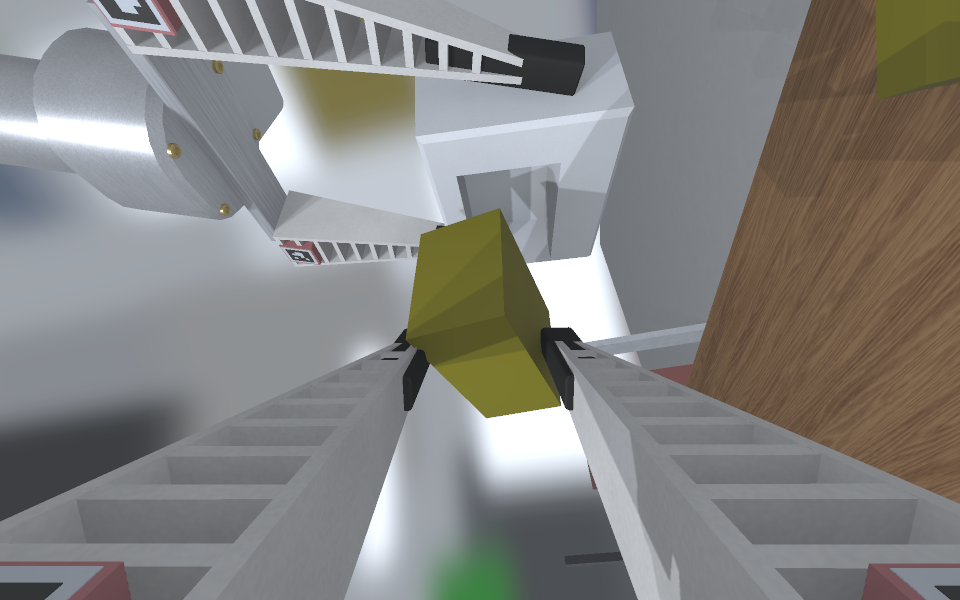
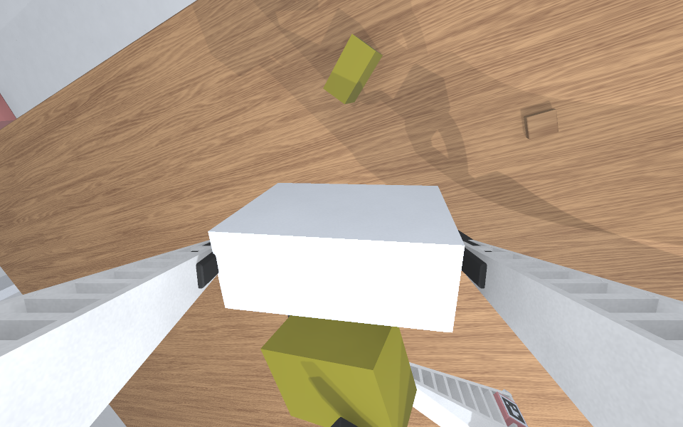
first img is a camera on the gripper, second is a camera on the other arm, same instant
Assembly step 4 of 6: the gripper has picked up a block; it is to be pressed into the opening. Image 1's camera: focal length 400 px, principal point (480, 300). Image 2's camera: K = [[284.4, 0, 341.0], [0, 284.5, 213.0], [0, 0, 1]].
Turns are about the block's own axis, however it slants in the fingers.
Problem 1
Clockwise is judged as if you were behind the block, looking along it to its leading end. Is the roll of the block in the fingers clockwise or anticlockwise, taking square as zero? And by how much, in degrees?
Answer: 22° anticlockwise
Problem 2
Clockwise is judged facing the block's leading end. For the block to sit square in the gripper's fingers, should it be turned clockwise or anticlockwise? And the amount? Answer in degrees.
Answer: 22° anticlockwise
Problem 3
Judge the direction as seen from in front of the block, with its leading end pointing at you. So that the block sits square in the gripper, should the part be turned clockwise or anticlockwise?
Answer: anticlockwise
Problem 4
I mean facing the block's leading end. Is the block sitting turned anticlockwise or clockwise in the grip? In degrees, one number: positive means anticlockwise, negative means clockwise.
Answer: -22
